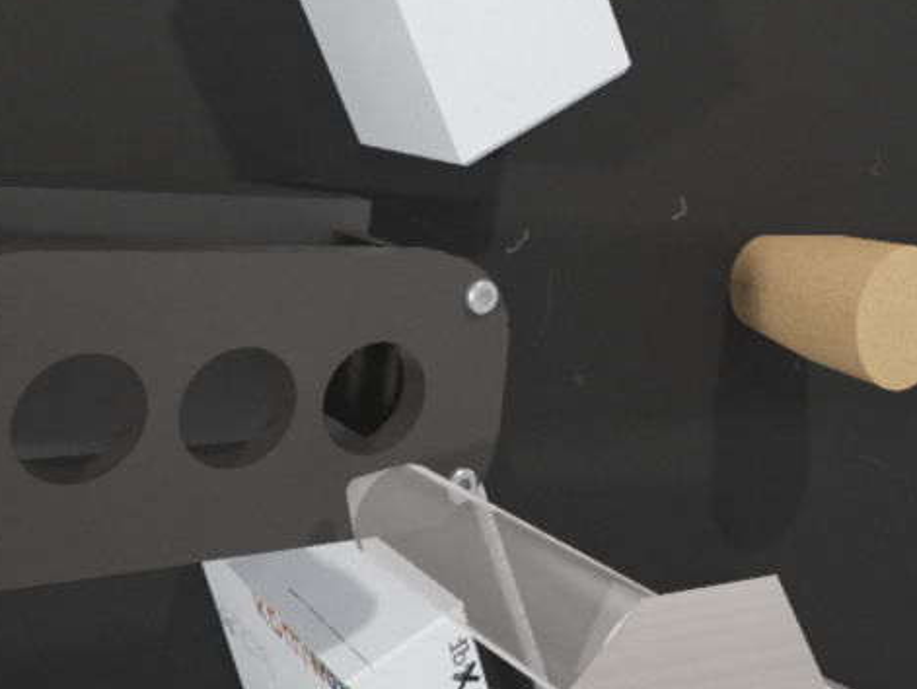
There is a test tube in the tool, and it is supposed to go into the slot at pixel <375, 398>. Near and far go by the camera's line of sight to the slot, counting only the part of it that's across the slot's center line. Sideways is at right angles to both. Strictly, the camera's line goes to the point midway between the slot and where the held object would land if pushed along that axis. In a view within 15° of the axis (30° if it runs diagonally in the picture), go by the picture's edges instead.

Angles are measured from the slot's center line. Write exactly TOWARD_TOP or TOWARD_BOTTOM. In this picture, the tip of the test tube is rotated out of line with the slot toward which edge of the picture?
TOWARD_BOTTOM
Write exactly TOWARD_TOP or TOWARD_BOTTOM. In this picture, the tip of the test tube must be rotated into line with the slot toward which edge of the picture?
TOWARD_TOP
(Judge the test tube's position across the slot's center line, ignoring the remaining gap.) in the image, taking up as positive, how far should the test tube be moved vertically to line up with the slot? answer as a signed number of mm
+9.9 mm
